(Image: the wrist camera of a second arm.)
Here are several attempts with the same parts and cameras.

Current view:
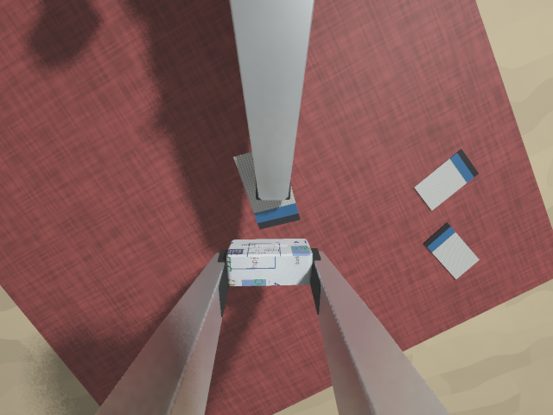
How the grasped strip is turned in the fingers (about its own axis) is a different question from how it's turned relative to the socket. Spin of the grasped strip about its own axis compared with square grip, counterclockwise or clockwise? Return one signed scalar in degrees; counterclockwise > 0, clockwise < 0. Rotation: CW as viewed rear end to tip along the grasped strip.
-7
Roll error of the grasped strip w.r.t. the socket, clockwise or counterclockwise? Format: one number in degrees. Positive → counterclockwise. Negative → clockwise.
-5
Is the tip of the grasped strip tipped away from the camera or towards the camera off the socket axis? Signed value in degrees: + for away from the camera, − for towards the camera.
+11

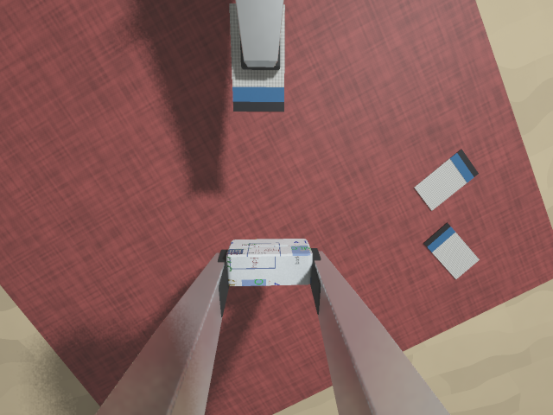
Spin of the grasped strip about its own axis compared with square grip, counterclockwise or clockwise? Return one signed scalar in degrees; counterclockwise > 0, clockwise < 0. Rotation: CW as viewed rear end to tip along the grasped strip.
0
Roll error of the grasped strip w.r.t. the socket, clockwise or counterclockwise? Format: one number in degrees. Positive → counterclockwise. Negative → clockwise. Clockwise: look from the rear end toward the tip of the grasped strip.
+1
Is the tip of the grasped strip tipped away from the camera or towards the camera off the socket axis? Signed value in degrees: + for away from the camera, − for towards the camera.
0

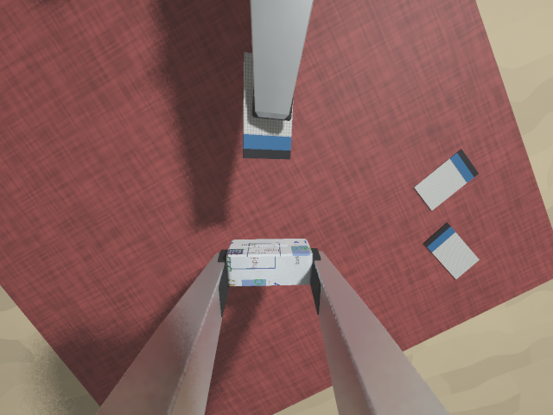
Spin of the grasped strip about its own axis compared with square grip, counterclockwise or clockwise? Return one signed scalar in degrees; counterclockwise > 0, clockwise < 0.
+21
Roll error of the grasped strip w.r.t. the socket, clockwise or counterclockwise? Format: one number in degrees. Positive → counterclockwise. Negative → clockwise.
+22
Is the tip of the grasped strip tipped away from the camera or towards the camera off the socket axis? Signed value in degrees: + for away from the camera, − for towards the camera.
-1

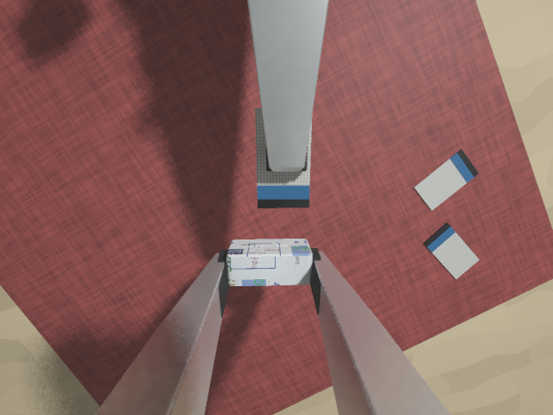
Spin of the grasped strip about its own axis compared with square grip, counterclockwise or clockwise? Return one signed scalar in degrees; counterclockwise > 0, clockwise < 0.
0
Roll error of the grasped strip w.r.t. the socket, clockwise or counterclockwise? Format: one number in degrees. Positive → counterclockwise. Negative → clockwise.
-2
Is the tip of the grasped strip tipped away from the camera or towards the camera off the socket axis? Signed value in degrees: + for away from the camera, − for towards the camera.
+3

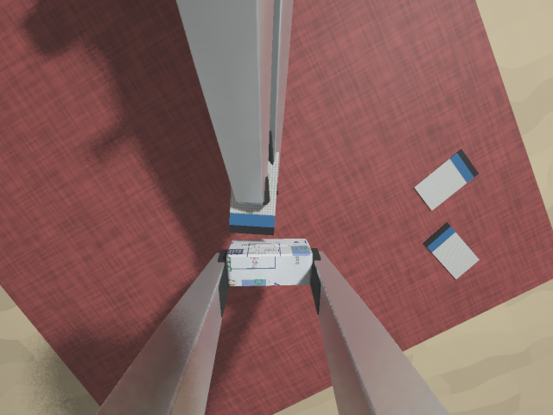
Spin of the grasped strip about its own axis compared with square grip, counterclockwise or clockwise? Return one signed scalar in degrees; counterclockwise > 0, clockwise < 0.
+18
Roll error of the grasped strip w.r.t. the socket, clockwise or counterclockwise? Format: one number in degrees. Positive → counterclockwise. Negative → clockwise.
-3
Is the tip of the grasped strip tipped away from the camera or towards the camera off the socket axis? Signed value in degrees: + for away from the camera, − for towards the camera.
-8

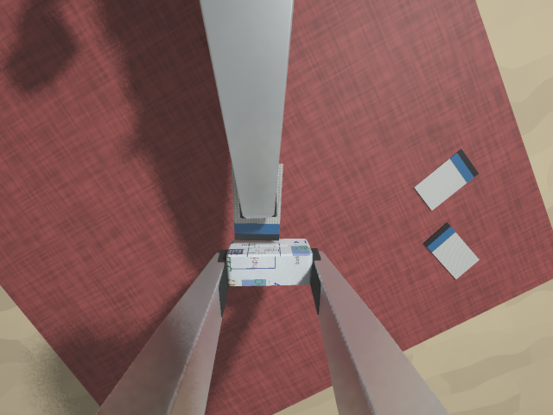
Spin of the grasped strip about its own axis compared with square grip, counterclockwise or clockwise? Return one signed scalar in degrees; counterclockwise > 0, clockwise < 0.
0
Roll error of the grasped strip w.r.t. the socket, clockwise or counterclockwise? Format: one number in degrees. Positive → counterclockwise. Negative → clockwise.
0
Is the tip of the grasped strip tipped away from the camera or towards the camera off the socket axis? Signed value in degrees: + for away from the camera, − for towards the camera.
+16

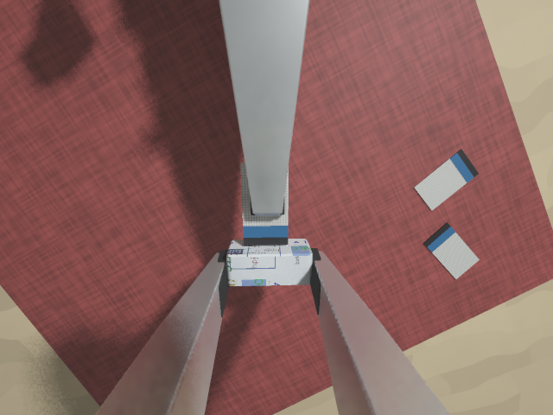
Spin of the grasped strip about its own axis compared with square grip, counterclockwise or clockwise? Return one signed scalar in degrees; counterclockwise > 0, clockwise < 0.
0
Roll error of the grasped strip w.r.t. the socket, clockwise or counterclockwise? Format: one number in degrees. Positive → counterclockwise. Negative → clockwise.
0
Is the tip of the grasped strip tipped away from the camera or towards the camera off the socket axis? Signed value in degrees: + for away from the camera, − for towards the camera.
0

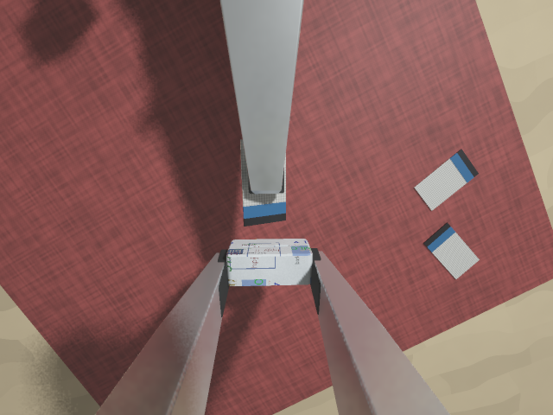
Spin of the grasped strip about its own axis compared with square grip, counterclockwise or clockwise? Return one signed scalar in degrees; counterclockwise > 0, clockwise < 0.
+24
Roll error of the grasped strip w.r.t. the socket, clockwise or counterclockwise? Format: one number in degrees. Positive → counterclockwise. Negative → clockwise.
+22
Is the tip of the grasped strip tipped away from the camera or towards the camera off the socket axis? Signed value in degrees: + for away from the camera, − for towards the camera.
+2
